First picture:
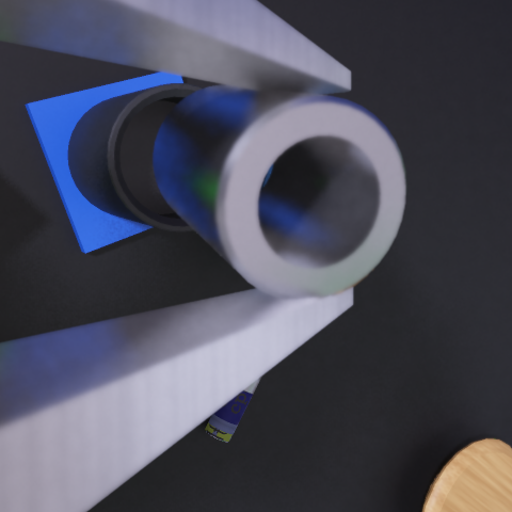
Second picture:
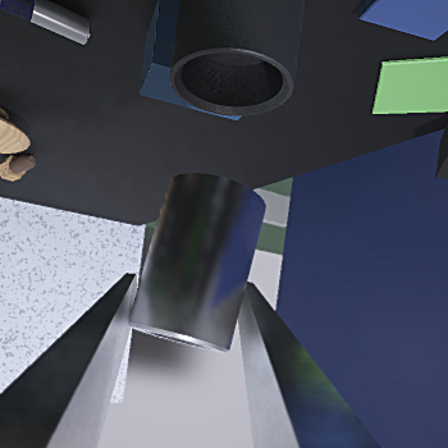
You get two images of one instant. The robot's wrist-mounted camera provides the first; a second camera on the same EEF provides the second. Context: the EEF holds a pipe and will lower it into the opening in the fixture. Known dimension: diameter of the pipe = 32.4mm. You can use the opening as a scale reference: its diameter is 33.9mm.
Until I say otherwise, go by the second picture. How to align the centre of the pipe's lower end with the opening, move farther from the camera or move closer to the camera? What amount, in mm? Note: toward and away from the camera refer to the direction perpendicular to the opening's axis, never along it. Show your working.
The second picture: leading end at [216, 198], opening at [230, 87]
The first picture: leading end at [229, 159], opening at [185, 158]
Let g be the gap along the axis, d the offset away from the second picture's camera, and s the offset to the right in the second picture
s ≈ 0.1 mm
In the second picture it looks 31.7 mm out along the axis: 0.88 g + 0.47 d = 31.7
In the first picture it looks 9.3 mm out along the axis: 0.36 g + 0.93 d - 0.03 s = 9.3
Solving: g = 38.7 mm, d = -5.0 mm
Answer: 5.0 mm farther
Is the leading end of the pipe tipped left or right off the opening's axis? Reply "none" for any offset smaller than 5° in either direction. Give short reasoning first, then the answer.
Leading end at [216, 198]
30 mm back along its center line: [192, 287]
If it were straight, that would be at [204, 291]
The difference has a component of 12.4 px left
At about 3.15 px/mm, that's 12.4 / 3.15 = 3.9 mm
Its back end leans asin(3.9 / 30) = 7° that way, so its leading end points right
Answer: right
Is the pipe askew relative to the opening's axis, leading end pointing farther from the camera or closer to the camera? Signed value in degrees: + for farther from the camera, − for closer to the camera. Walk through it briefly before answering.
If it were straight, the pipe would be seen about 75° from end-on
It's seen about 67° from end-on
Its back end leans 75 - 67 = 8° closer to the camera, so its leading end points farther from the camera
Answer: 8
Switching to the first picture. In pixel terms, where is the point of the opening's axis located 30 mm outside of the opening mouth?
[233, 159]
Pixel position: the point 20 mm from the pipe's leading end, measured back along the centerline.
[260, 174]
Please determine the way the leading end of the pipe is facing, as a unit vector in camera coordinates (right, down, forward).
[-0.48, -0.21, 0.85]
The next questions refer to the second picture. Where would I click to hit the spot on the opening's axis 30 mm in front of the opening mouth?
[218, 177]
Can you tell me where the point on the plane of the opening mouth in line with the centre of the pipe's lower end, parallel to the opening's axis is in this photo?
[231, 79]
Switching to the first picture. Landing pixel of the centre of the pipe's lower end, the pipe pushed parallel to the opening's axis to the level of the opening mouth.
[167, 158]
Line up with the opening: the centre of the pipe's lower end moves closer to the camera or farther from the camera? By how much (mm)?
5.1 mm farther
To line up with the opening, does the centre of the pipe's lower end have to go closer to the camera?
no
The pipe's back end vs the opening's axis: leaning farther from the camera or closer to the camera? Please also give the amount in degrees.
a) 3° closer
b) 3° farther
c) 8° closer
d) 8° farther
c
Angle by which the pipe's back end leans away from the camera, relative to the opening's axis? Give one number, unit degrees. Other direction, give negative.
-8
